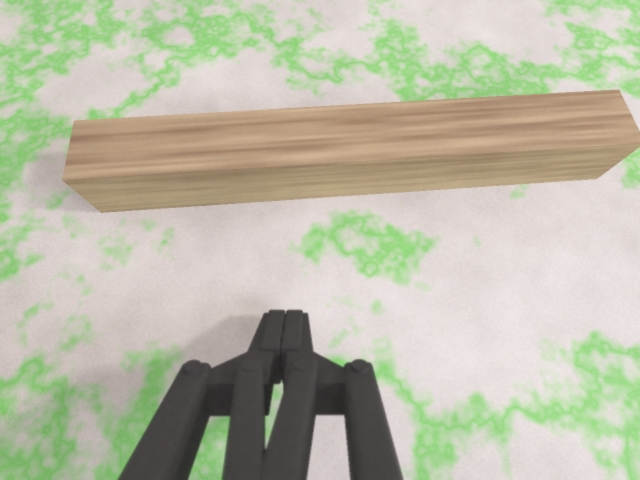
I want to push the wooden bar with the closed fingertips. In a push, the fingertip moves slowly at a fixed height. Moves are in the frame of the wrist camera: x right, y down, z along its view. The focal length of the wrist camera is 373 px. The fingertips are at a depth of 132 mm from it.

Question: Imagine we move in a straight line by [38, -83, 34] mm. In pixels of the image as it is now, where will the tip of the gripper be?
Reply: [379, 121]

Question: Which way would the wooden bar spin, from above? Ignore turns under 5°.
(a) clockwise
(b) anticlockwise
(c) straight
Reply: c

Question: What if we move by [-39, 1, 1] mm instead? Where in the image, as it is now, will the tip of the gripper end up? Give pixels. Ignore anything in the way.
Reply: [176, 326]
